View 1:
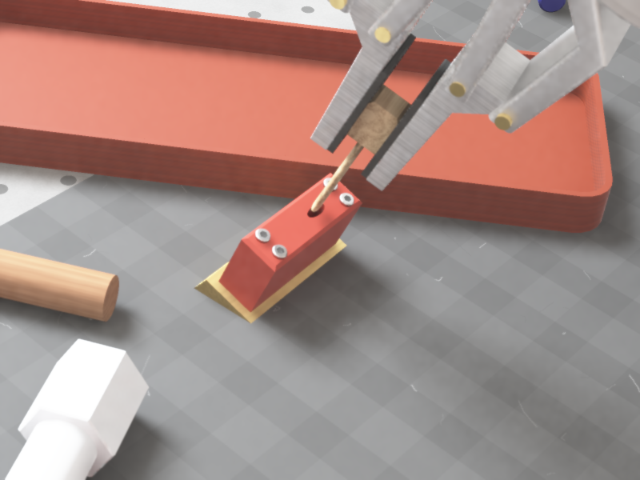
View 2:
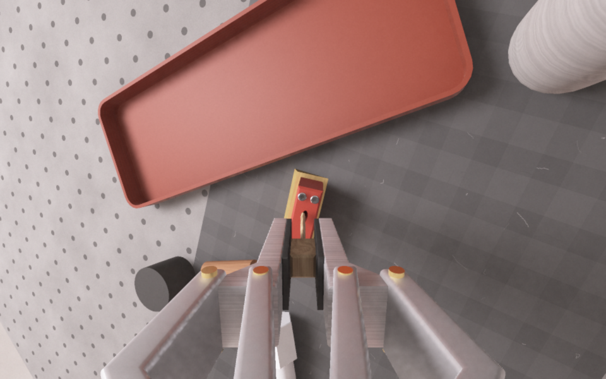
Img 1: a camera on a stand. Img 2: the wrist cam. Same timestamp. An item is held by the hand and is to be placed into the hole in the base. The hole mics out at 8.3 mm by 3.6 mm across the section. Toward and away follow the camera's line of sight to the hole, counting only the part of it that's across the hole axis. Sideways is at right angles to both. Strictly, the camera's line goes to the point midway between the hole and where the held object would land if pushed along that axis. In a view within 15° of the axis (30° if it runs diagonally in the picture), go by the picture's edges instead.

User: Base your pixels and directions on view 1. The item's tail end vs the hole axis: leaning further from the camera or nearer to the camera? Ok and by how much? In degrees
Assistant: Nearer, 1°
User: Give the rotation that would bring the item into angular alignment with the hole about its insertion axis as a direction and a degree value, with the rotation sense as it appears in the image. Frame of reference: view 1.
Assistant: clockwise 12 deg
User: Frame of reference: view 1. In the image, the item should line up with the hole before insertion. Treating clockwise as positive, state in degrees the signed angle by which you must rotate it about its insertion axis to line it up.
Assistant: +12°
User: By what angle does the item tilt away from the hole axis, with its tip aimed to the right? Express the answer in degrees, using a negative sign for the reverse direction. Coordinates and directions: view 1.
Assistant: -3
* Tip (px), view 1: (317, 204)
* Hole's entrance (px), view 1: (316, 210)
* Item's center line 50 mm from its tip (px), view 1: (383, 113)
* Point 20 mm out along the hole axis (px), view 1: (338, 173)
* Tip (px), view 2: (302, 218)
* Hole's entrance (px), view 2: (304, 217)
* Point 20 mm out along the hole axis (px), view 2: (302, 229)
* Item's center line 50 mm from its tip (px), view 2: (302, 260)
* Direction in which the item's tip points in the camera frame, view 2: [0.00, -0.26, 0.97]
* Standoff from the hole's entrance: 2.4 mm
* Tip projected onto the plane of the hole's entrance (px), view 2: (303, 216)
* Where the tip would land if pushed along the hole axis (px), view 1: (314, 209)
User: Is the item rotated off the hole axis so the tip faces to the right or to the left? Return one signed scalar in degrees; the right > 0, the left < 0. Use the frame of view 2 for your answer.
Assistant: -3
